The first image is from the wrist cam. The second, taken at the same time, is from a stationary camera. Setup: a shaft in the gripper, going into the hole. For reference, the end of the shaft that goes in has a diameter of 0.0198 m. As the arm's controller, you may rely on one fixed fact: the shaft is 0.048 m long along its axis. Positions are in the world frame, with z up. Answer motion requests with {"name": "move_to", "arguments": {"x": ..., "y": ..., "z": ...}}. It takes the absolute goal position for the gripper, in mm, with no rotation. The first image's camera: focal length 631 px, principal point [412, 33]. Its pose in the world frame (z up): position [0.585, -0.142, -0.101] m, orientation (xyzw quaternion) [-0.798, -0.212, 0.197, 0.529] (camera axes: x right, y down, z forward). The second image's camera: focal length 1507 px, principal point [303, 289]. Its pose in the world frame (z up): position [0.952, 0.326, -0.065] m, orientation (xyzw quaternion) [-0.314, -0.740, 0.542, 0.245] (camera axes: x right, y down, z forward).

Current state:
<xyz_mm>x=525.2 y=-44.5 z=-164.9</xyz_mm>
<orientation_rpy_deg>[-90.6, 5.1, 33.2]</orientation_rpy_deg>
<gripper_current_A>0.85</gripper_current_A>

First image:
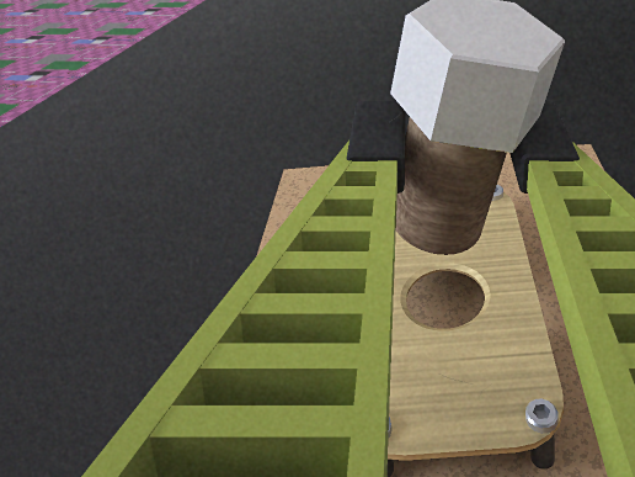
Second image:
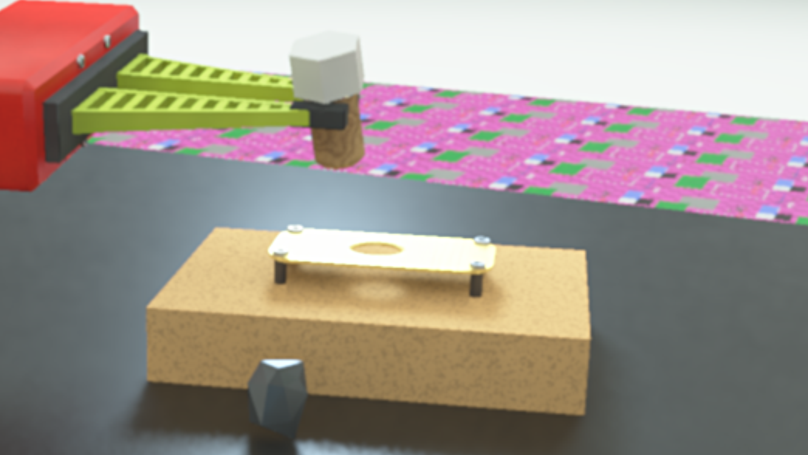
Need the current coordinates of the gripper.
x=525.2 y=-44.5 z=-164.9
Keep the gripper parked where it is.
{"name": "move_to", "arguments": {"x": 525.2, "y": -44.5, "z": -164.9}}
